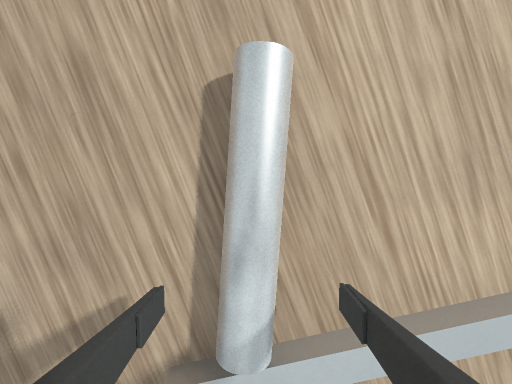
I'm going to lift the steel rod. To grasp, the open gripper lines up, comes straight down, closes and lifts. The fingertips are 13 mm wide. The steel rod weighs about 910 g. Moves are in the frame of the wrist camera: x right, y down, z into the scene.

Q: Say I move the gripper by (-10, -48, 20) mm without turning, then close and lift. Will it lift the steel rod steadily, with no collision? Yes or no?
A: Yes
